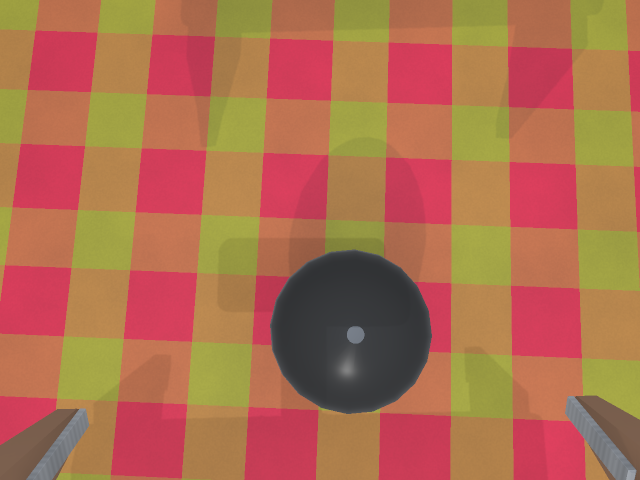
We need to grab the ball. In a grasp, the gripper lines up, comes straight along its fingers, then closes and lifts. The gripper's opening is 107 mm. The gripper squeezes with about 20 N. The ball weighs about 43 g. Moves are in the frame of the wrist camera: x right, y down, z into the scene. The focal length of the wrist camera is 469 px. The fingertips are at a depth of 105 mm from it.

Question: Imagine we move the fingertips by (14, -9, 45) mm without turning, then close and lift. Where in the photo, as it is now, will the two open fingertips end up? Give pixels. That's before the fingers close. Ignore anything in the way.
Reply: (200, 337) and (535, 328)

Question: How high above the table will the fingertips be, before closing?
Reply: 29 mm

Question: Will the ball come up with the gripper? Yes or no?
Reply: Yes
